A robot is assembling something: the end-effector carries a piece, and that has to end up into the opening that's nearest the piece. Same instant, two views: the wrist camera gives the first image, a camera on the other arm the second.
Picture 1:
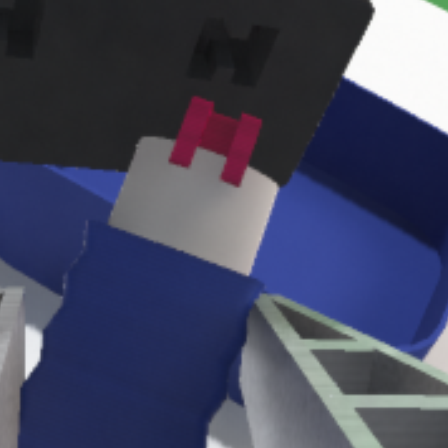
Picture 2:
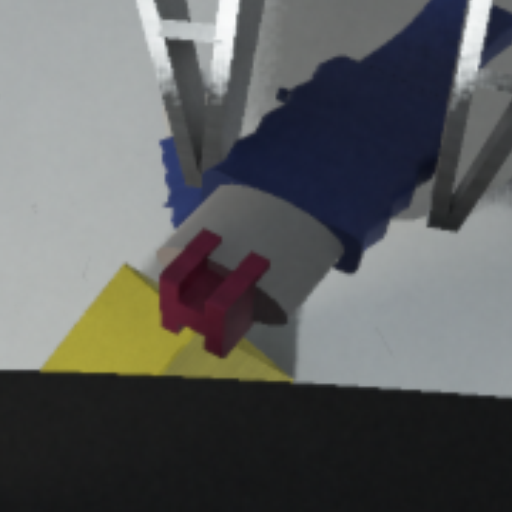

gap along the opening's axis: 10.0 mm
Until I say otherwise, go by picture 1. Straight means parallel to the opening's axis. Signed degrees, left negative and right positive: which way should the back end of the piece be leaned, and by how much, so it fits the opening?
+30.8°
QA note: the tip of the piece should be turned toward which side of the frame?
Left
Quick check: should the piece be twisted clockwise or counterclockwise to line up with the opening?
clockwise
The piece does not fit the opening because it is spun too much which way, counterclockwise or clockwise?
counterclockwise
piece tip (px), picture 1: (224, 122)
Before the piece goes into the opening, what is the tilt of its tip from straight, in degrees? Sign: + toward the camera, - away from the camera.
+15.4°
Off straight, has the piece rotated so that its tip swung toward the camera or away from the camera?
Toward the camera
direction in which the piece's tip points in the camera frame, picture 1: [0.36, -0.92, 0.16]
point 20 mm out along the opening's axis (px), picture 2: (178, 224)
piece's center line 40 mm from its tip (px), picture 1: (111, 426)
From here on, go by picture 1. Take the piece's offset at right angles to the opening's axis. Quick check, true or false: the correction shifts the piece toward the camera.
True
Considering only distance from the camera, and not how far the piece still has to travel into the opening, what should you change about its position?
Move it closer to the camera
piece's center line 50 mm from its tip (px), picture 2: (396, 95)
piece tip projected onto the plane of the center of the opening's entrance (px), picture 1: (211, 71)
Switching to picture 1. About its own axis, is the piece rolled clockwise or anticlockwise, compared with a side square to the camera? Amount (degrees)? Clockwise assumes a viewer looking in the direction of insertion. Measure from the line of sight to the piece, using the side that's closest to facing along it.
anticlockwise, 2.2°
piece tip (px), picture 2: (190, 319)
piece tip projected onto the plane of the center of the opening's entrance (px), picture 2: (179, 407)
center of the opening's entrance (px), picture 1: (231, 53)
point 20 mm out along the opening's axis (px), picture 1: (262, 160)
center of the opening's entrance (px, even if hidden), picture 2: (152, 399)
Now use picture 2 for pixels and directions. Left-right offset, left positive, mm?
-2.9 mm
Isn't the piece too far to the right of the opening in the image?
Yes
